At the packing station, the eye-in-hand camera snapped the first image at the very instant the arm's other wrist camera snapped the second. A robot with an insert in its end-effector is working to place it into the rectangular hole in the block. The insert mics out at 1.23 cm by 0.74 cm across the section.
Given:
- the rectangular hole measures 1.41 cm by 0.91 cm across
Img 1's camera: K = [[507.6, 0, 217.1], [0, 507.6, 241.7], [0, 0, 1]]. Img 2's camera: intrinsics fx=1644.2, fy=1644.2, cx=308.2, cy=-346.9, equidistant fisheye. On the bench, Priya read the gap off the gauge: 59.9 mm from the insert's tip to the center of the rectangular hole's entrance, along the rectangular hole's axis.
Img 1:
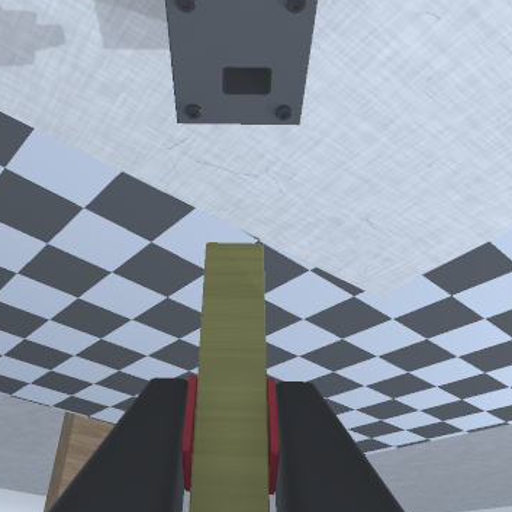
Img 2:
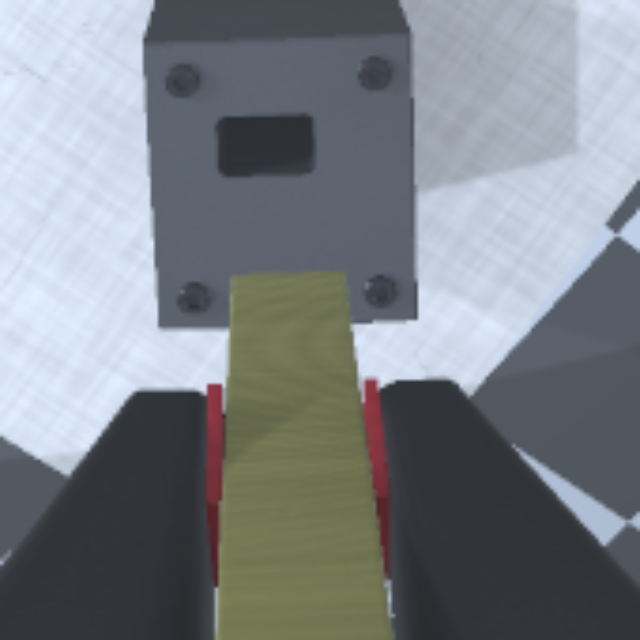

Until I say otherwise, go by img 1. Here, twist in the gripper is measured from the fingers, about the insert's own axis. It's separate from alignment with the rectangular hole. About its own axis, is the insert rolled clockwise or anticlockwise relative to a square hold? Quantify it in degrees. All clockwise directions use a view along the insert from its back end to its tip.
0°
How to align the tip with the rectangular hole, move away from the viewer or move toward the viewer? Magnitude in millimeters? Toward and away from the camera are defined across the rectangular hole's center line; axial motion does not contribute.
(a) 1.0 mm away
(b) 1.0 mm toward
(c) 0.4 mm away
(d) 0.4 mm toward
b
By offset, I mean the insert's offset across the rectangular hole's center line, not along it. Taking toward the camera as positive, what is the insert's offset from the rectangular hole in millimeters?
-1.0 mm
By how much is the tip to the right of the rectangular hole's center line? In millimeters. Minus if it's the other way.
-2.4
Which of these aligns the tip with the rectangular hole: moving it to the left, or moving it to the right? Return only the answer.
right
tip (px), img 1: (234, 251)
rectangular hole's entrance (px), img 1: (246, 81)
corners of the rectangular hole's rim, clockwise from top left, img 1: (221, 67), (271, 68), (269, 95), (222, 94)
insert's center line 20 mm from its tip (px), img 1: (232, 334)
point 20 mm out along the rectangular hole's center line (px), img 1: (246, 127)
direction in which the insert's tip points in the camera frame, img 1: [0.04, -0.80, 0.60]
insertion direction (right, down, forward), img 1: [0.04, -0.80, 0.60]
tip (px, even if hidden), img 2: (289, 301)
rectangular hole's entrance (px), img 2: (266, 146)
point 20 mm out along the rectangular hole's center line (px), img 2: (267, 192)
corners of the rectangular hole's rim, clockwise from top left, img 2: (216, 118), (314, 114), (316, 174), (219, 177)
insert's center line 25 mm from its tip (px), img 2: (293, 402)
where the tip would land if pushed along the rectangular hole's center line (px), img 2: (282, 138)
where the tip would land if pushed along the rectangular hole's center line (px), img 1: (238, 84)
